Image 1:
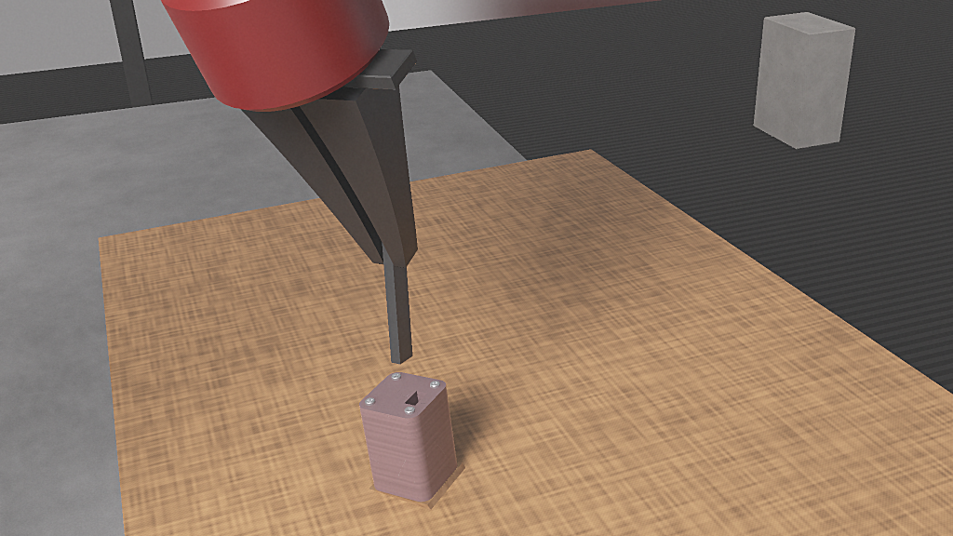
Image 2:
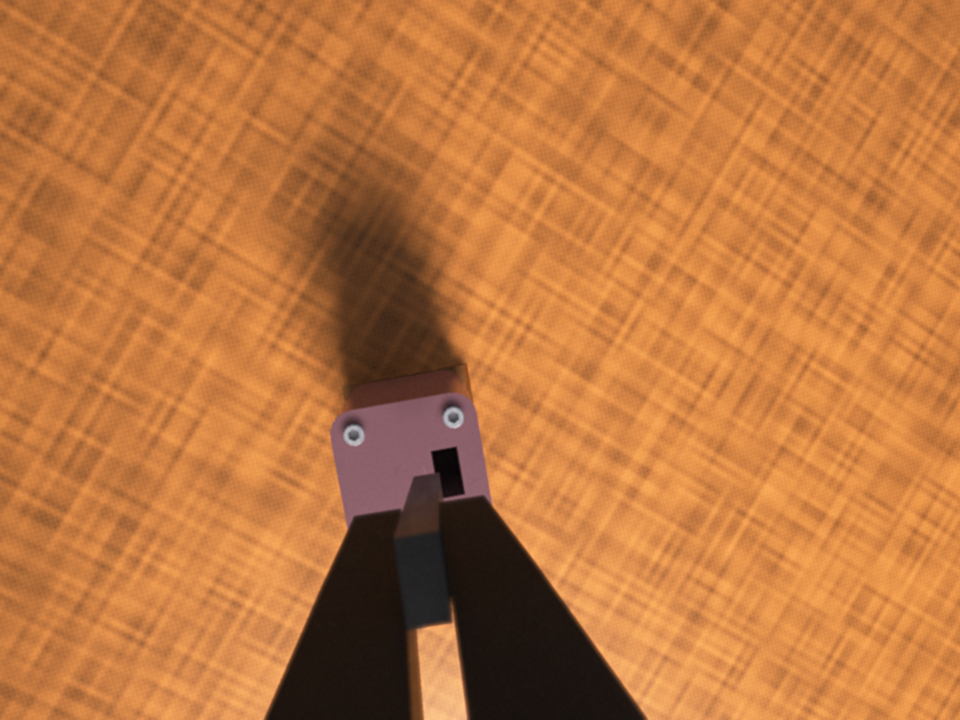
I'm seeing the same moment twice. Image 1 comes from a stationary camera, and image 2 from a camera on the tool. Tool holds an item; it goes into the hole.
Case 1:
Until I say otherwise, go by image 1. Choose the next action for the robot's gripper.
Tilt the item's back end 4° left and 7° to the near side, pivoting on its tip. Shift the item 3.7 mm right and 2.7 mm to the near side. Then push it straight in.
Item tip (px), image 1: (402, 359)
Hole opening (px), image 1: (415, 398)
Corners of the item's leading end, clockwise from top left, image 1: (391, 362), (403, 354), (412, 356), (400, 364)
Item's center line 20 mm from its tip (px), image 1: (399, 320)
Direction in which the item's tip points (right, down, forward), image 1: [0.04, 0.95, 0.31]
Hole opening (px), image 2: (448, 472)
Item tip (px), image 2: (430, 500)
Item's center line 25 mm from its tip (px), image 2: (428, 517)
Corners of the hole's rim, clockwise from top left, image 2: (430, 451), (456, 446), (465, 494), (439, 499)
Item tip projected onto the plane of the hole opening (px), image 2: (428, 476)
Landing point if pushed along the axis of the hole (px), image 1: (408, 396)
